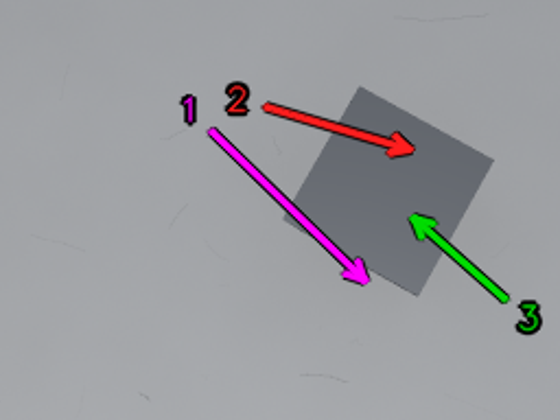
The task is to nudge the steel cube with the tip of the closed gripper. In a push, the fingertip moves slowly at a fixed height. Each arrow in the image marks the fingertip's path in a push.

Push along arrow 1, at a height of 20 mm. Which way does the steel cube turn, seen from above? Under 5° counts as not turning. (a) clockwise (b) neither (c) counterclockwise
c
